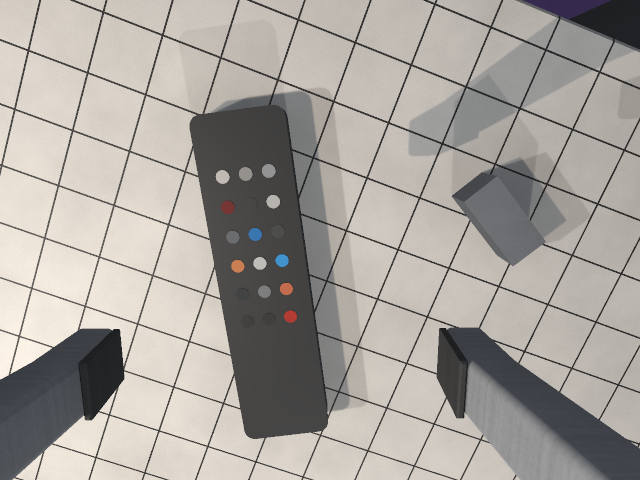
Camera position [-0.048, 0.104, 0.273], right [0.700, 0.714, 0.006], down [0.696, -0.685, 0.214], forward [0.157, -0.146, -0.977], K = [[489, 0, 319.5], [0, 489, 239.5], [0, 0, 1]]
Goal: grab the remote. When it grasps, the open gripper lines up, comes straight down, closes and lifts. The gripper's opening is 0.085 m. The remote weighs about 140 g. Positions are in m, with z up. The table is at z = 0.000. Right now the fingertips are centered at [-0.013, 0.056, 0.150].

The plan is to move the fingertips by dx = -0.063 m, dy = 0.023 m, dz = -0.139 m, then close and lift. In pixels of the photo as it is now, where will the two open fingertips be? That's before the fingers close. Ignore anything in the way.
[162, 127] and [325, 127]

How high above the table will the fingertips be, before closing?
0.011 m

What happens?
It's held firmly, and lifts cleanly.
